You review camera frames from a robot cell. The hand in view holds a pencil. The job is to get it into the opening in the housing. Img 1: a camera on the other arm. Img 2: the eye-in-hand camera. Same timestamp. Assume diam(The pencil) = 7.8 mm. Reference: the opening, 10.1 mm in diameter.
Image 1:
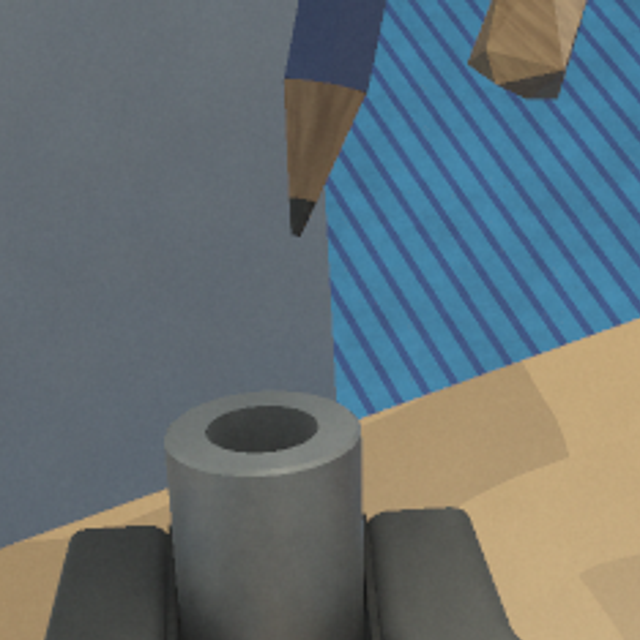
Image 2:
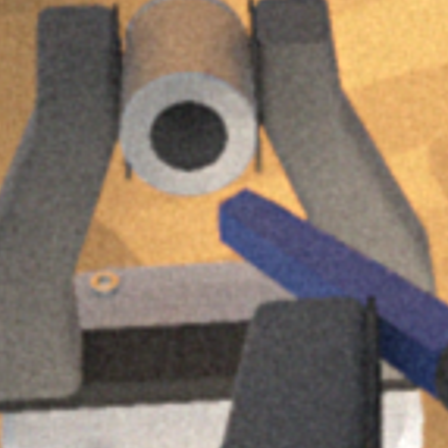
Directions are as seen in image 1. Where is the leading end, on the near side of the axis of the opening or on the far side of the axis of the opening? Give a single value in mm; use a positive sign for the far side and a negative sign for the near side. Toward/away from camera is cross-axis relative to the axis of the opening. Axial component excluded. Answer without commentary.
0

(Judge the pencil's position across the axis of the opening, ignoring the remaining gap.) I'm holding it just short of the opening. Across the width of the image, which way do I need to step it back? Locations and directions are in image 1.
To the left.

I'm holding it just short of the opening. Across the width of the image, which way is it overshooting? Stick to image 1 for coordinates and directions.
To the right.

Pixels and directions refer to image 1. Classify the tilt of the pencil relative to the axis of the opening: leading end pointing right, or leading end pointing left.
Left

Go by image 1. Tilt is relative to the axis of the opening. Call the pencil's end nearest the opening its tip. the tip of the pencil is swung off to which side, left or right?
left

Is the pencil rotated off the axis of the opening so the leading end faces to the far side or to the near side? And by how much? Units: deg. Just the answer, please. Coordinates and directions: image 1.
Near side, 19°

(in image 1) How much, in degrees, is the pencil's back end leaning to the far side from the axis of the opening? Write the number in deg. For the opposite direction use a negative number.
+19

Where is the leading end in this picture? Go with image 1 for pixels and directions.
[295, 236]

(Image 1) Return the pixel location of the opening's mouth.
[261, 428]

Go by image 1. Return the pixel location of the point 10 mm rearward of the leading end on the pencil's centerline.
[320, 111]

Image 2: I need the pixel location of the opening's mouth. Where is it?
[188, 136]

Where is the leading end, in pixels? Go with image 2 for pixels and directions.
[220, 203]

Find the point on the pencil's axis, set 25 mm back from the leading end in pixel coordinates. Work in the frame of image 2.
[278, 242]

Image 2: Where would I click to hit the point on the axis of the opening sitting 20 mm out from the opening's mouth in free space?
[190, 214]

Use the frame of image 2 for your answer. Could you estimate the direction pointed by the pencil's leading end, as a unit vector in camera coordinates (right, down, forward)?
[-0.29, -0.28, 0.91]

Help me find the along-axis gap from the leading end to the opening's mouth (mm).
17 mm

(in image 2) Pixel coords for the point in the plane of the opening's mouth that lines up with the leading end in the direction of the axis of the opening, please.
[217, 137]

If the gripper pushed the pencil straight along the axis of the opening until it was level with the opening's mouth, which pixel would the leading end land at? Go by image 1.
[302, 427]
